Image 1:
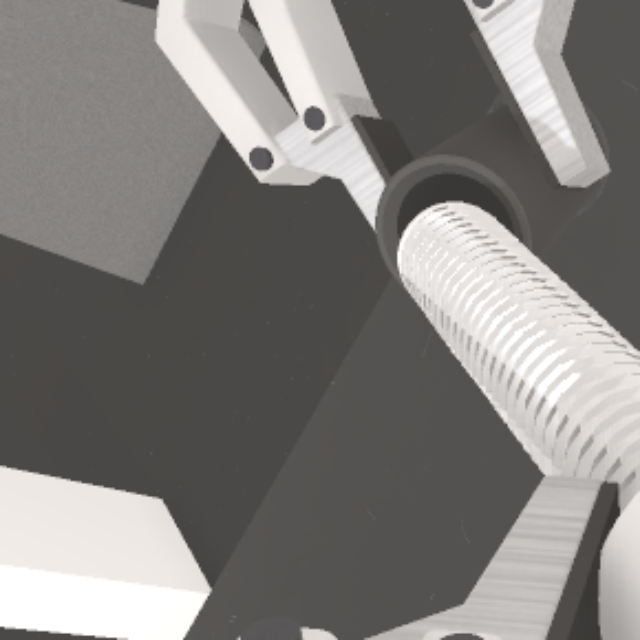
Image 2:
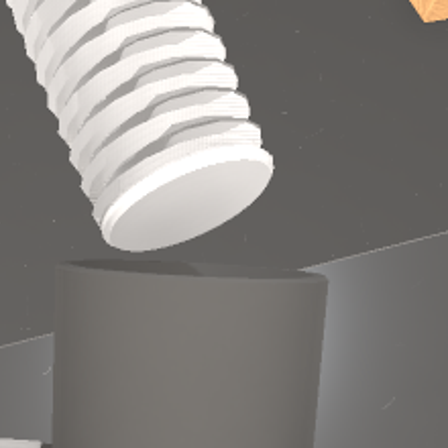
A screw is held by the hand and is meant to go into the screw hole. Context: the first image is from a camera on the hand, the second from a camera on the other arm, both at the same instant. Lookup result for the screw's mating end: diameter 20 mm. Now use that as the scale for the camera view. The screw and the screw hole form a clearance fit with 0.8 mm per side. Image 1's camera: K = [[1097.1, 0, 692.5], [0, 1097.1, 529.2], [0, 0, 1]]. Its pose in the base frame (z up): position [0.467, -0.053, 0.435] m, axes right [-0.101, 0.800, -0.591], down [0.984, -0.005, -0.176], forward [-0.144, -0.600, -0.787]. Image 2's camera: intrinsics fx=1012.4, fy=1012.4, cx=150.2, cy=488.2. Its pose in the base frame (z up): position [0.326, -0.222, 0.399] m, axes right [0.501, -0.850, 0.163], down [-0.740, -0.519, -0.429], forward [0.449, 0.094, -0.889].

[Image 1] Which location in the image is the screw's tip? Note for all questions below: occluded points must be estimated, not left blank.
[452, 256]
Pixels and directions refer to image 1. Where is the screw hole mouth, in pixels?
[452, 237]
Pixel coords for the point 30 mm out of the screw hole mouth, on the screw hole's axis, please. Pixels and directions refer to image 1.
[396, 288]
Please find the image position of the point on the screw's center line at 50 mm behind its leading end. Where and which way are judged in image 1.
[554, 369]
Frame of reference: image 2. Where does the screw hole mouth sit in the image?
[191, 268]
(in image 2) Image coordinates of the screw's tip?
[190, 208]
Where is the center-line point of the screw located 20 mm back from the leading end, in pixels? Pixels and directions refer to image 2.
[121, 42]
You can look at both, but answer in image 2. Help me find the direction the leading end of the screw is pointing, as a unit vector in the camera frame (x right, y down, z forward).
[0.36, 0.92, -0.12]
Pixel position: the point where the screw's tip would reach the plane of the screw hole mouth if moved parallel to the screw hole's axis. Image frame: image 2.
[187, 267]
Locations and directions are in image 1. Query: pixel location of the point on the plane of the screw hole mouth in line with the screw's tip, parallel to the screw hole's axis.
[461, 246]
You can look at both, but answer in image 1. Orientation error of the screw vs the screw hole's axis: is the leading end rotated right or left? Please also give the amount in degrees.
Left, 32.4°
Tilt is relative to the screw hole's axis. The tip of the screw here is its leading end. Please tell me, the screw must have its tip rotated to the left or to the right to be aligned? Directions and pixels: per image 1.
To the right.
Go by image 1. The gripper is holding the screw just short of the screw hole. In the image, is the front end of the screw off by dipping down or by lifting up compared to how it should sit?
up
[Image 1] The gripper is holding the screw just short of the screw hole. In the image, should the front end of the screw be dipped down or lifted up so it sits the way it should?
down
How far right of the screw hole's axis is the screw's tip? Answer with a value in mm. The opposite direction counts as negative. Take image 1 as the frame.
1.5
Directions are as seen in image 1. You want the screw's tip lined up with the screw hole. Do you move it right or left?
Left
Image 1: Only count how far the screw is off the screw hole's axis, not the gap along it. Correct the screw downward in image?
No
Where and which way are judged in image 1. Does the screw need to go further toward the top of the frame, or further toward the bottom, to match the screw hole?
Further toward the top
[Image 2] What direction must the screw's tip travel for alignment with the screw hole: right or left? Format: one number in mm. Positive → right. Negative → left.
0.5
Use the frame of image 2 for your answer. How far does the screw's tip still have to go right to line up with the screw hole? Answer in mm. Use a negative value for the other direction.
0.5
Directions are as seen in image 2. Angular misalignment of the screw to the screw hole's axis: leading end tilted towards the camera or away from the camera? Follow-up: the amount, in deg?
Towards, 22.2°
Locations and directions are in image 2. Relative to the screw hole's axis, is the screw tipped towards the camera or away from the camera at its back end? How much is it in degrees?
Away, 22.2°
